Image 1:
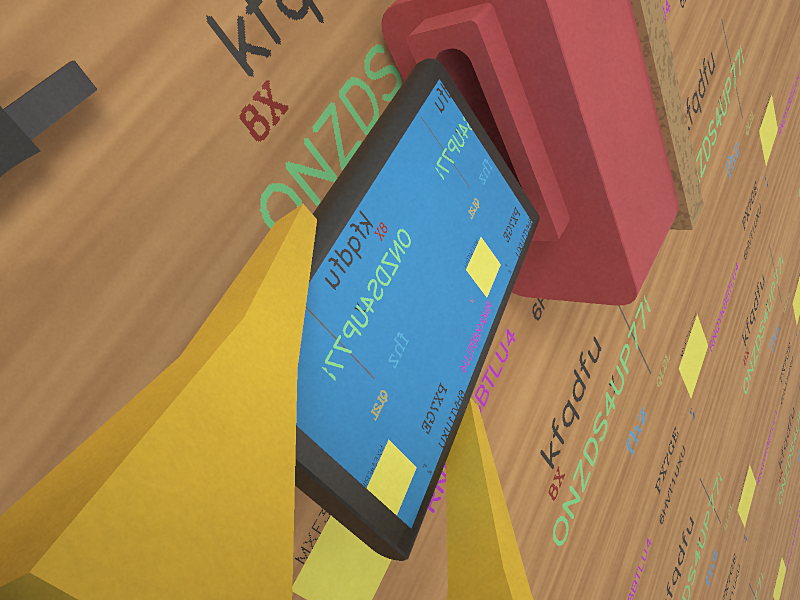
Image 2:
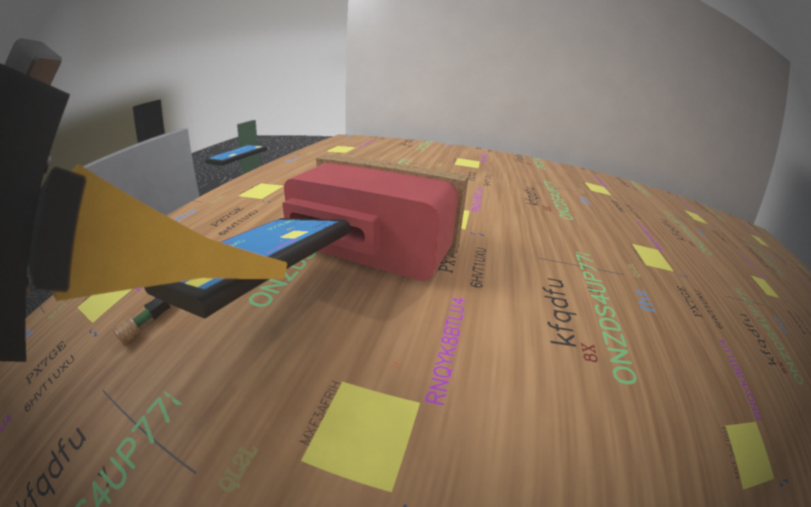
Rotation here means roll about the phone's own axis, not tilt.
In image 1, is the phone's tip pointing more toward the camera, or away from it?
Away

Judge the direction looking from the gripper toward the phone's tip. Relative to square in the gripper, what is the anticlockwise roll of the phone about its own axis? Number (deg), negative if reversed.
0.0
